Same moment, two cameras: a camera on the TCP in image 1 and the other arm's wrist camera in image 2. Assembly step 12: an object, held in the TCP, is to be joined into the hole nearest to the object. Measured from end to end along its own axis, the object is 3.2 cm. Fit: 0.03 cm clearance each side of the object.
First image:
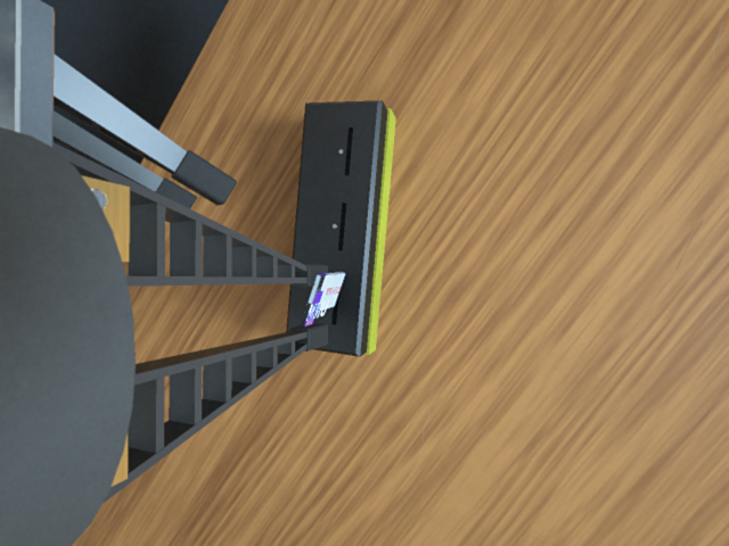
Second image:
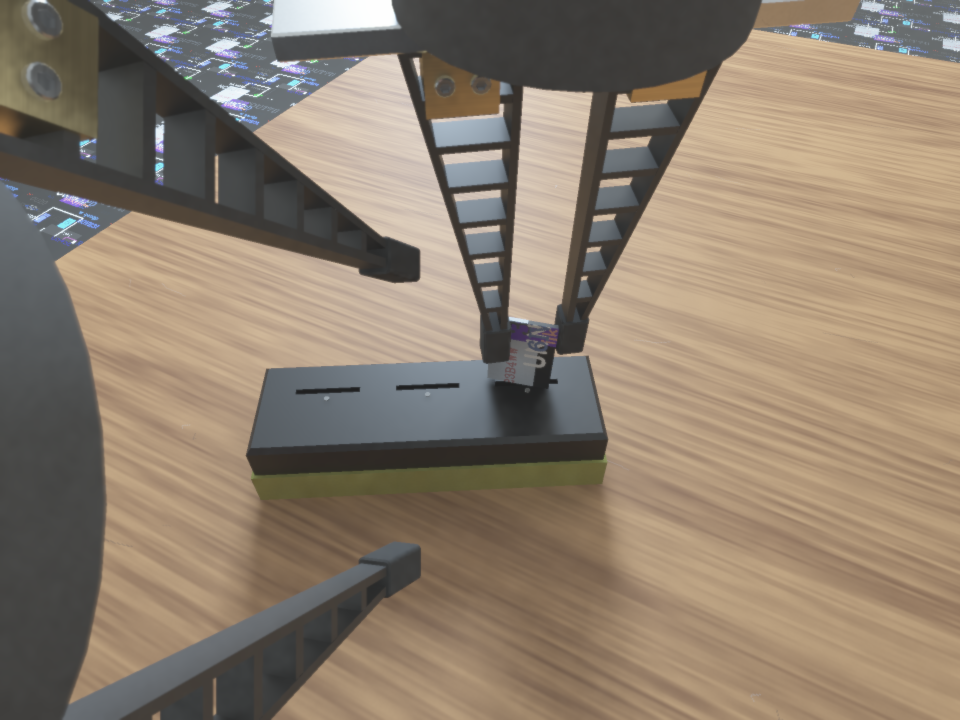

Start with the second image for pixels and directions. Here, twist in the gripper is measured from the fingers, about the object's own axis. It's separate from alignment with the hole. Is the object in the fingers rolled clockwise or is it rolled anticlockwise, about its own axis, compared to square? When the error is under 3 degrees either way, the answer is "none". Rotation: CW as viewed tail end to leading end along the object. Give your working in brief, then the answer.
Across its leading end, its midline runs from x=487, y=376 to x=548, y=387
Square in the fingers, that would run from x=487, y=384 to x=548, y=379
So it's rolled about 21° clockwise
=> Clockwise
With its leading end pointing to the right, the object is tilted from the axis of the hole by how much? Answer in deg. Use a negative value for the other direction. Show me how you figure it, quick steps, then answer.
Leading end at x=518, y=381
30 mm back along its center line: x=524, y=325
If it were straight, that would be at x=521, y=325
The difference has a component of 3.3 px to the right
At about 2.84 px/mm, that's 3.3 / 2.84 = 1.2 mm
Its tail end leans asin(1.2 / 30) = 2° that way, so its leading end points to the left
=> -2
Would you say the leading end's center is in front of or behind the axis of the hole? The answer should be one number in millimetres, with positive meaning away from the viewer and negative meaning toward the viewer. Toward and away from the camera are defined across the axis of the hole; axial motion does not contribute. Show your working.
The second image: leading end at x=518, y=381, hole at x=526, y=382
The first image: leading end at x=336, y=294, hole at x=335, y=301
Let g be the gap along the axis, d the offset away from the second image's camera, and s the offset to the right in the second image
s ≈ -3.2 mm
In the second image it looks 0.0 mm out along the axis: 0.66 g + 0.75 d + 0.01 s = 0.0
In the first image it looks -0.6 mm out along the axis: 0.35 g - 0.85 d + 0.39 s = -0.6
Solving: g = 0.6 mm, d = -0.5 mm
=> -0.5
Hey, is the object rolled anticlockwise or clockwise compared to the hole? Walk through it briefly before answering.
Across its leading end, its midline runs from x=487, y=376 to x=548, y=387
Matched to the hole, that would run from x=487, y=382 to x=548, y=381
So it's rolled about 15° clockwise
=> Clockwise
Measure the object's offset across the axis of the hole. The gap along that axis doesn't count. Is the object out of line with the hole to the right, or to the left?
left
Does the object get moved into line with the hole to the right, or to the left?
right
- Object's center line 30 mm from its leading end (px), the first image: x=312, y=300
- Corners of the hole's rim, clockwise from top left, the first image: x=335, y=277, x=340, y=277, x=336, y=325, x=331, y=324
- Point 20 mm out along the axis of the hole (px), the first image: x=321, y=303
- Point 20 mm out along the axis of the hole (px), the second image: x=529, y=346
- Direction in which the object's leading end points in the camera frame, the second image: [-0.04, 0.69, 0.72]
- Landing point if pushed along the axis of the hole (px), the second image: x=518, y=382
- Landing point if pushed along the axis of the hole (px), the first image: x=336, y=294
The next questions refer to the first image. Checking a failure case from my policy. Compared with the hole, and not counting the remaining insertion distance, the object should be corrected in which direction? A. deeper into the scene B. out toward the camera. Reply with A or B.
A
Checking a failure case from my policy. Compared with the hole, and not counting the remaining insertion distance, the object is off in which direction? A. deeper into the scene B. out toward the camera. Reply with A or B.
B
